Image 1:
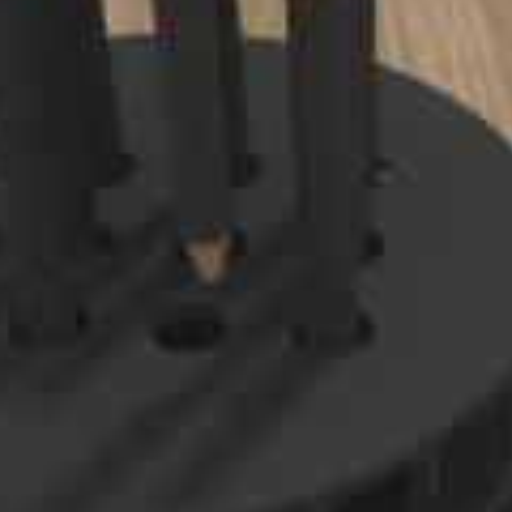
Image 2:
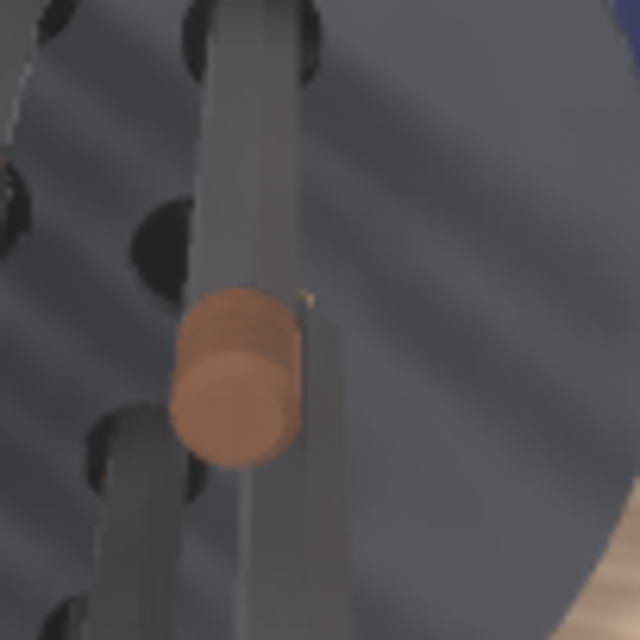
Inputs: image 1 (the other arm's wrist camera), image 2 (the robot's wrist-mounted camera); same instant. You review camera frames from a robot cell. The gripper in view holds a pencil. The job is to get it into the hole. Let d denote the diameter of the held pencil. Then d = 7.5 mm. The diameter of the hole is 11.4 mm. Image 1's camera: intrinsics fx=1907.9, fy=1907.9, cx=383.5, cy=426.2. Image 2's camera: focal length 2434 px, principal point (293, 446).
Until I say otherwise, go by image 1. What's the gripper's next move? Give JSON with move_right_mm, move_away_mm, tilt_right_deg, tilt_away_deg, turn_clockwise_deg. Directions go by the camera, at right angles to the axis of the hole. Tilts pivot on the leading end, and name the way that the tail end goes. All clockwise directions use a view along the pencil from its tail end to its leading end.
{"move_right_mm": -3.4, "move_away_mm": 7.8, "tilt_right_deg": 0, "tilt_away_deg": 0, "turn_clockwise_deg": 0}
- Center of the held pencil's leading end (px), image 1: (212, 292)
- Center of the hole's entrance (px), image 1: (190, 327)
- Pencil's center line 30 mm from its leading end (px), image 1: (192, 92)
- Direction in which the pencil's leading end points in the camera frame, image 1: [0.02, 0.76, 0.65]
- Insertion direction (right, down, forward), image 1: [0.02, 0.76, 0.65]
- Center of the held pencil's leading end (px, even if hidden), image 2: (293, 284)
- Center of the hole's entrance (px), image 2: (197, 259)
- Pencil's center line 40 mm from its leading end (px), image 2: (293, 553)
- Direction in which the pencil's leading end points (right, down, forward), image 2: [0.00, -0.49, 0.87]
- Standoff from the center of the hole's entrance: 11 mm
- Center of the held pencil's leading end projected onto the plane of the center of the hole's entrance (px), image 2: (293, 225)
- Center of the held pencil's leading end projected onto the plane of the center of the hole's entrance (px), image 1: (218, 359)
